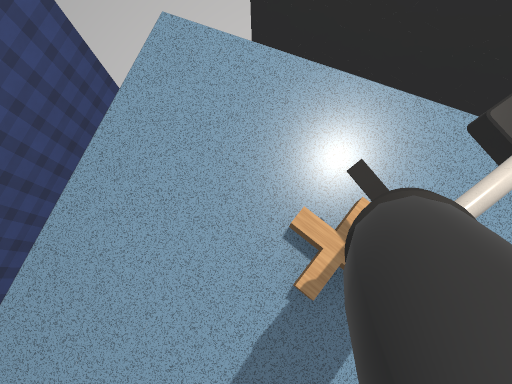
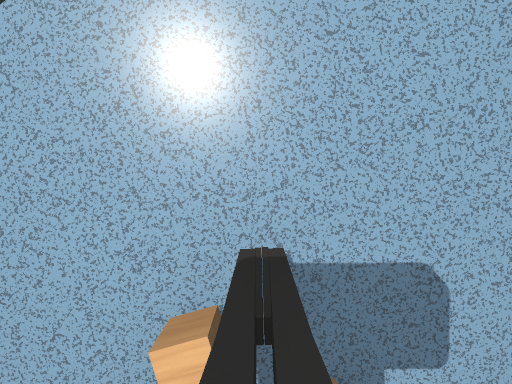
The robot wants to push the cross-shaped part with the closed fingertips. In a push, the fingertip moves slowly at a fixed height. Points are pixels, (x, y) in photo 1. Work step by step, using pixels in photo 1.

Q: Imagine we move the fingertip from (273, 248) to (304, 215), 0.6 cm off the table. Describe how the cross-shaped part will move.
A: Center of mass: (336, 247)
Looking along the push, its line passes 4.6 cm left of the center of mass.
Pushing on the left turns it clockwise.
Answer: It slides, and turns clockwise by about 20° (seen from above).
